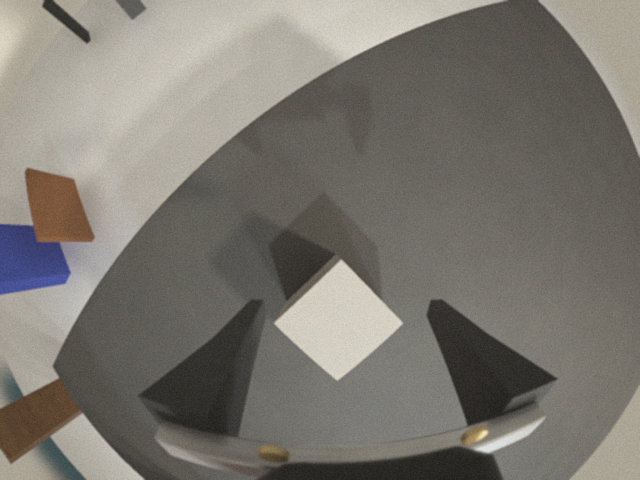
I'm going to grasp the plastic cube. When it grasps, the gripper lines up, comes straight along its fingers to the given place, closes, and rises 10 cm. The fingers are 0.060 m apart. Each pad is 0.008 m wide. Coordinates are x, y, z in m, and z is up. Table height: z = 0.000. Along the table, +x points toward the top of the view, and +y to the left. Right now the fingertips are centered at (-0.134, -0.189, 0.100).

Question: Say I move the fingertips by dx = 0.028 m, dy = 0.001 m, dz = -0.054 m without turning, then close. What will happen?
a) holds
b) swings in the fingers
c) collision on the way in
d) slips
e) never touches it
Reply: e

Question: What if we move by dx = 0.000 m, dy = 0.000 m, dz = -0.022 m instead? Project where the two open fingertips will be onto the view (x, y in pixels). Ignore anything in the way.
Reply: (276, 294) and (409, 295)

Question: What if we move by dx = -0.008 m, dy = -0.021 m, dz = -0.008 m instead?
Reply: (323, 323) and (461, 316)

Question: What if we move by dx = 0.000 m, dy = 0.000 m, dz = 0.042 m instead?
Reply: (221, 359) and (495, 350)
